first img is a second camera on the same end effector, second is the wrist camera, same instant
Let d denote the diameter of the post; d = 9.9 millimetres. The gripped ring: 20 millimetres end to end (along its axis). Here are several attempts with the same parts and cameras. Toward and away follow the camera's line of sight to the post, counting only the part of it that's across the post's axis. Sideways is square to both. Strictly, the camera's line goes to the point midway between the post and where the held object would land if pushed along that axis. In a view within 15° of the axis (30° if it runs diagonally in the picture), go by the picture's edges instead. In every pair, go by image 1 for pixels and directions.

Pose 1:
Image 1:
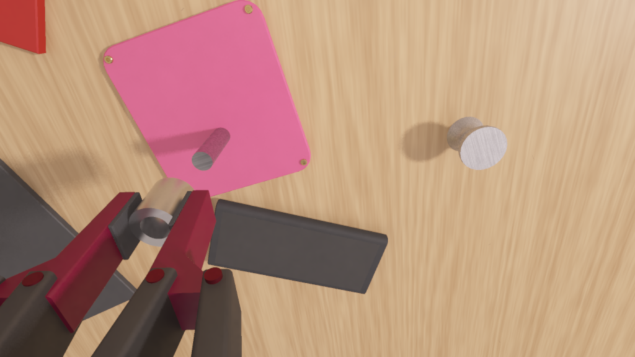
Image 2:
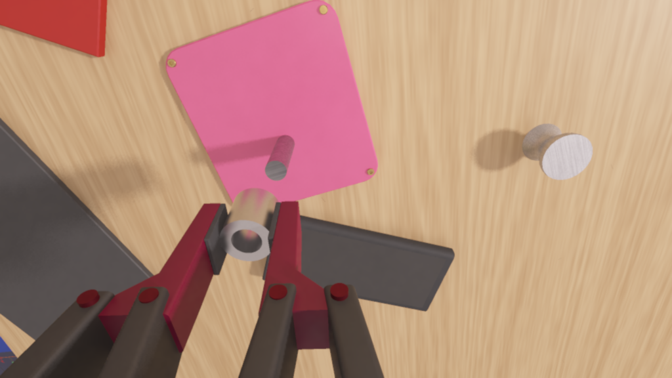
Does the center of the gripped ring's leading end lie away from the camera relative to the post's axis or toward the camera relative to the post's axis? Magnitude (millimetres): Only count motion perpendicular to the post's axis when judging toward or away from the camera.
Away, 5 mm
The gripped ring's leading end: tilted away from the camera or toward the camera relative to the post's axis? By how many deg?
Toward, 4°
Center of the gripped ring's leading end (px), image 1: (175, 195)
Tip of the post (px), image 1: (202, 161)
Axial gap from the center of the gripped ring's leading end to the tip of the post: 26 mm

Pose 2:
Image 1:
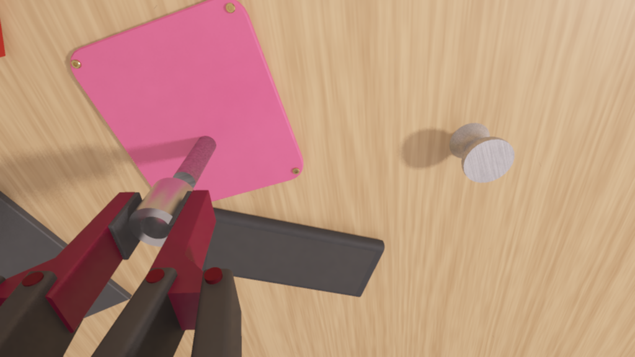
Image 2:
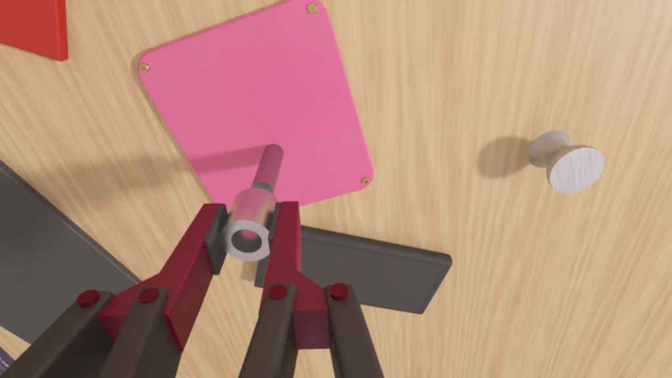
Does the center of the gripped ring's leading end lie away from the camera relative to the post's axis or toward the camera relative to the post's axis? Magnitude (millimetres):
0 mm
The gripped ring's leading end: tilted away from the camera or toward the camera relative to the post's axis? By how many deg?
0°
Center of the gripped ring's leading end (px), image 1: (175, 195)
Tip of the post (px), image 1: (184, 181)
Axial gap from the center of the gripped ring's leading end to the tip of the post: 11 mm

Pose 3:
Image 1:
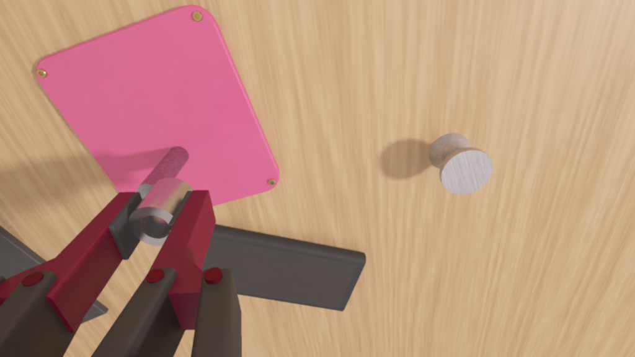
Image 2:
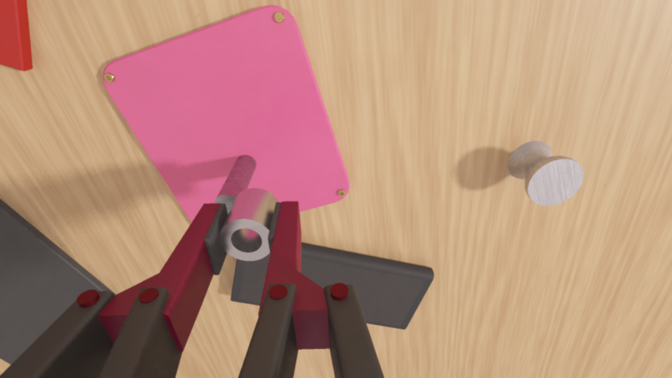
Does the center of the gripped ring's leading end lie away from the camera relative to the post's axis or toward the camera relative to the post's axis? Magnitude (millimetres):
Toward, 10 mm
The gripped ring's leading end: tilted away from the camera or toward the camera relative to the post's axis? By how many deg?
0°
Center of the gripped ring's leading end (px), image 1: (175, 196)
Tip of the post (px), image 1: (148, 193)
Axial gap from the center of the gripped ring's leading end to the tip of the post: 4 mm

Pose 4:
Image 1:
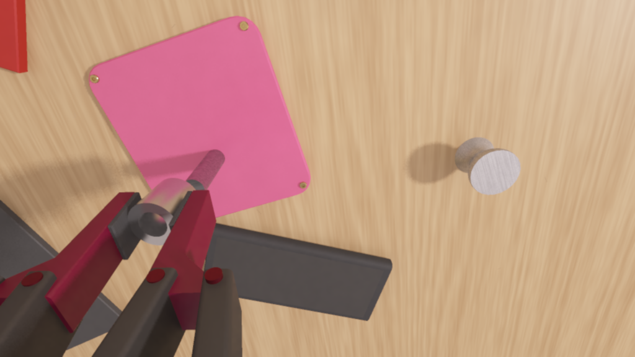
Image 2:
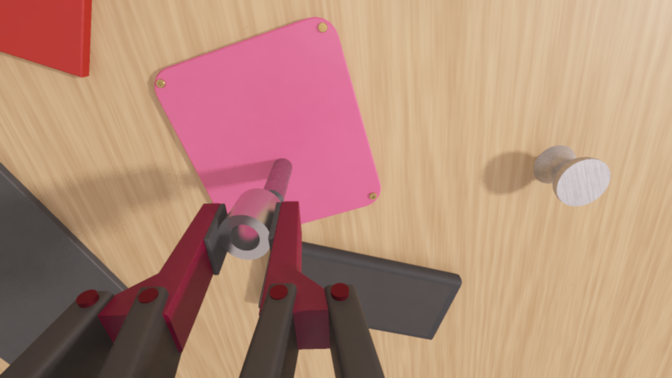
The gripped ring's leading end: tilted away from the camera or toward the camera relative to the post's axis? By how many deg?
Toward, 3°
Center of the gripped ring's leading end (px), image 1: (178, 197)
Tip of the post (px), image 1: (193, 189)
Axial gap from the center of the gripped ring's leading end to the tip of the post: 10 mm

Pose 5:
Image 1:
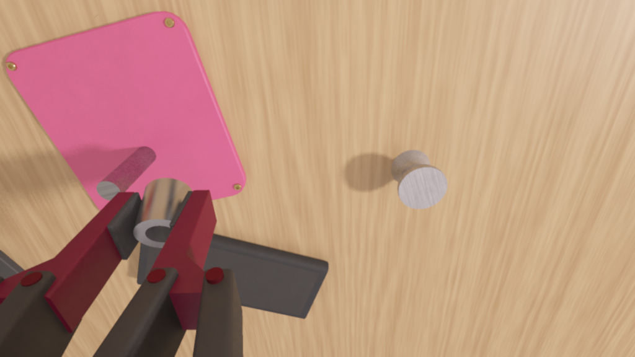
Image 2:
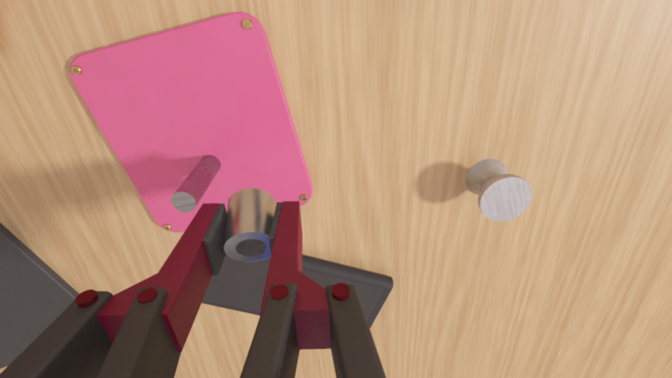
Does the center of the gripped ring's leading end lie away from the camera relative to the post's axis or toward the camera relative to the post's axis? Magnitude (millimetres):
Toward, 24 mm
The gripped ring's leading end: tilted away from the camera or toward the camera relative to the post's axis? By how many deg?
Toward, 7°
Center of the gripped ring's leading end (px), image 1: (169, 192)
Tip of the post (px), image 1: (108, 191)
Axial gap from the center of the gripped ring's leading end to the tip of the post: 8 mm

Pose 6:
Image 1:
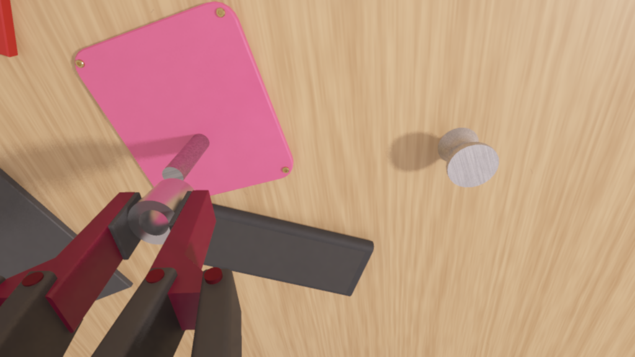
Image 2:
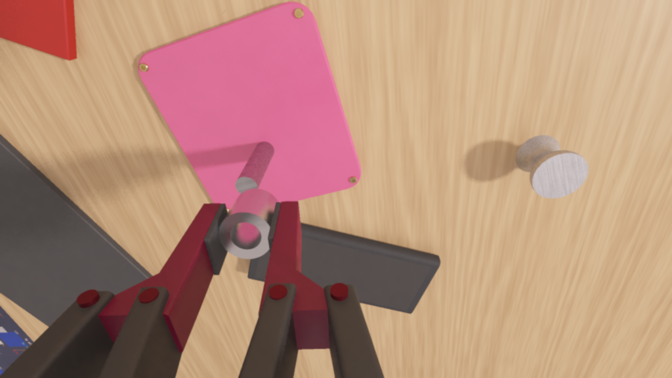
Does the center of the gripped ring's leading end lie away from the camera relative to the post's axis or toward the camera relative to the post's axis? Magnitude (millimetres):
Toward, 7 mm
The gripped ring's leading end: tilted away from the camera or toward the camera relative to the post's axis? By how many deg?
Away, 9°
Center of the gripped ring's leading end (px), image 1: (175, 198)
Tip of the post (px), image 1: (172, 176)
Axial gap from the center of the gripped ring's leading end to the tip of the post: 19 mm
